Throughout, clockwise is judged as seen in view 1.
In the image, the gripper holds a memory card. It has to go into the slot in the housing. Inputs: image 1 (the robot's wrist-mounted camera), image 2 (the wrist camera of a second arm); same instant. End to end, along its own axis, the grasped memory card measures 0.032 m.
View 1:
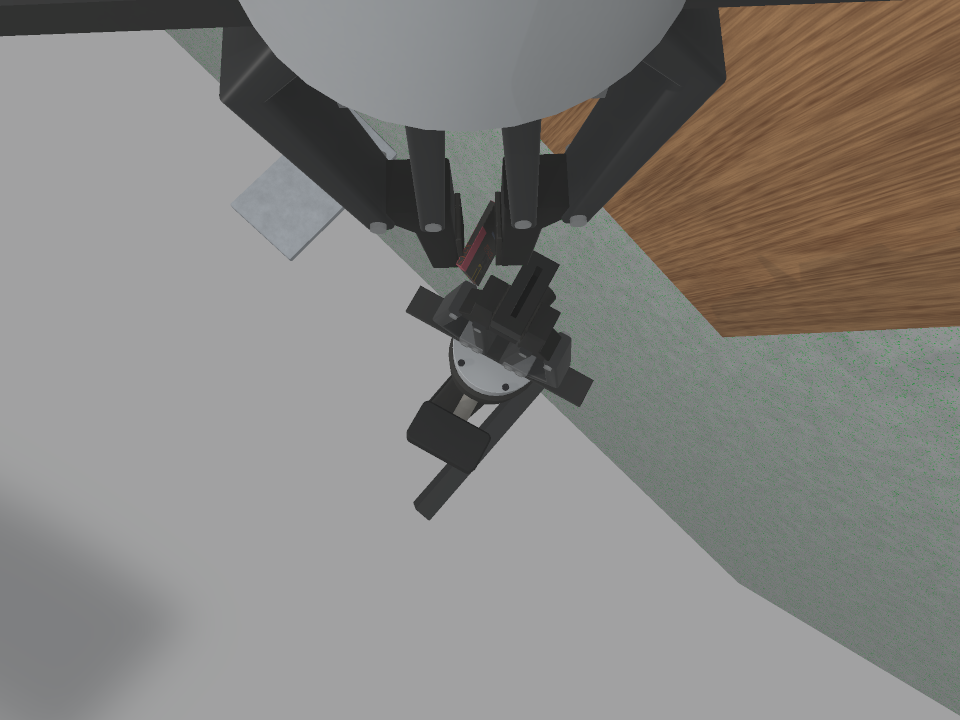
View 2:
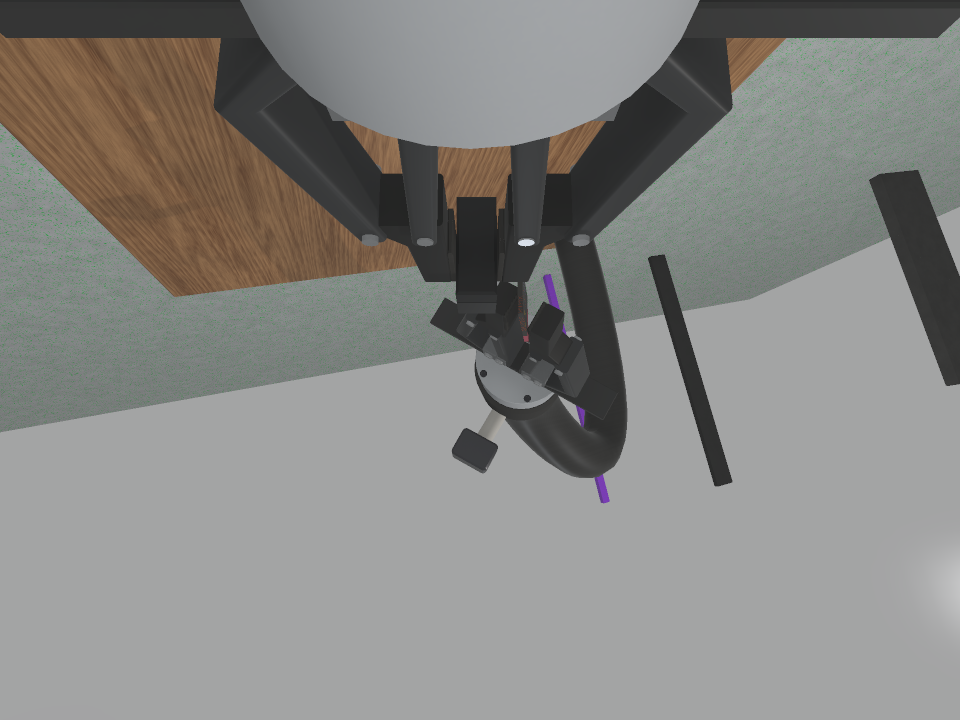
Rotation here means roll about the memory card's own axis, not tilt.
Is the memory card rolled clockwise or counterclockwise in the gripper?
Clockwise
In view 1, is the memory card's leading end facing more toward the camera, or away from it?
Away
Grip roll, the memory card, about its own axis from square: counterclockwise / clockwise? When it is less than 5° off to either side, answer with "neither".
Clockwise
